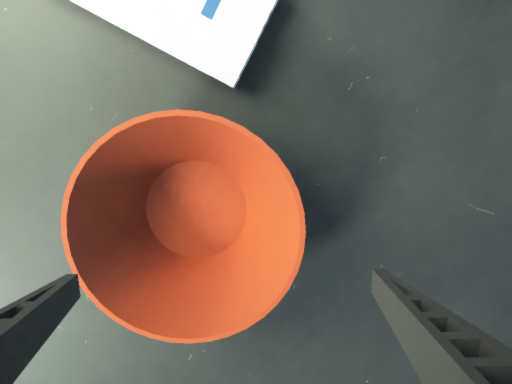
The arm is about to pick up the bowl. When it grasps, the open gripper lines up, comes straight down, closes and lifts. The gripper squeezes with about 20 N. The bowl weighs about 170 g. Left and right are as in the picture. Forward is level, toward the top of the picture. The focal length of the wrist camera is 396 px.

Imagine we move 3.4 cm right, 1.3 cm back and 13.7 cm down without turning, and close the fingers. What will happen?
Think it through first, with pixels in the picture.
Open fingertips: [213, 215] and [361, 213]
Their height above the table: 4.0 cm
Way in: clear.
The fingers overlap it by 2.3 cm from their tips.
Width at the pads: 1.8 cm
Once gripped, the pads press on it about 15° from head-on.
Weight: about 170 g
Center of mass: [192, 218], 7.0 cm horizontally from the middle of where it's gripped
That's more twist than the pads can resist.
Answer: It swings in the fingers, since they grip too far from its center of mass.
